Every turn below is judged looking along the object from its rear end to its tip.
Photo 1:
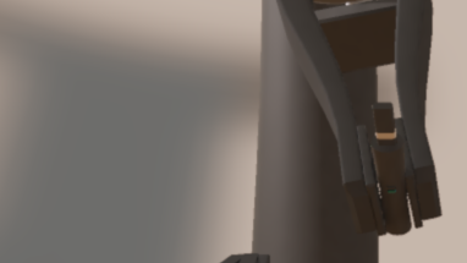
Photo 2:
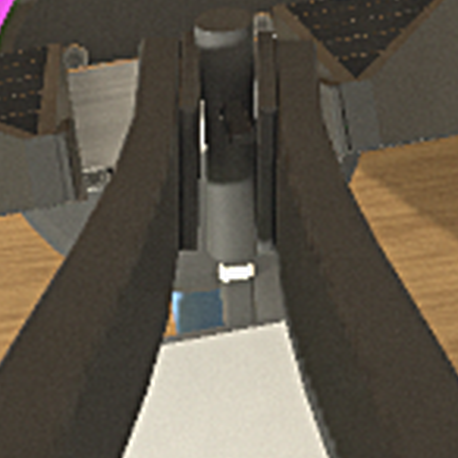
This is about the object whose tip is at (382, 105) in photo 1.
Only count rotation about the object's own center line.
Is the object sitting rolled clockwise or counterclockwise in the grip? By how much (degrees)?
Counterclockwise, 11.4°

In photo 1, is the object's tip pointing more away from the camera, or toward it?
Toward
